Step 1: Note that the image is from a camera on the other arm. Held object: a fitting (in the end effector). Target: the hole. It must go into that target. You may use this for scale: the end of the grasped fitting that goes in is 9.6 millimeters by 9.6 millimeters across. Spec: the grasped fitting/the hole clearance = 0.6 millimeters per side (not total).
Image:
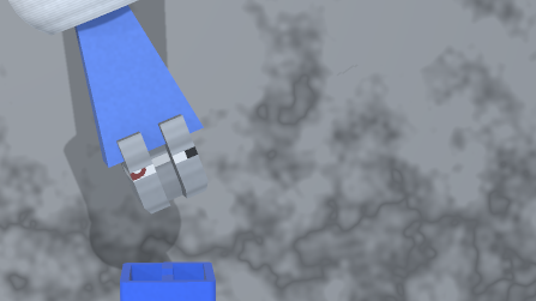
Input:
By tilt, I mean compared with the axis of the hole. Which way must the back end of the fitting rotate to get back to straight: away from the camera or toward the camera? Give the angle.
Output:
Away from the camera, 6.7°
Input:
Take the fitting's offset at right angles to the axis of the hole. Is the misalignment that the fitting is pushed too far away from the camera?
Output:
No
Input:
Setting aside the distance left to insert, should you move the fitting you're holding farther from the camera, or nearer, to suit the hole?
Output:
Farther
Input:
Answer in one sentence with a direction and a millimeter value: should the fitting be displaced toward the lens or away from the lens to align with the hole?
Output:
It should be displaced 1.3 mm away from the lens.
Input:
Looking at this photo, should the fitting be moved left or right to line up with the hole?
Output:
It should be moved left.
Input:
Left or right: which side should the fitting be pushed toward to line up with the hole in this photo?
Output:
left
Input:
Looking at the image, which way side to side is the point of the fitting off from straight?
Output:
Right
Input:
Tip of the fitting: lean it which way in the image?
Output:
Left
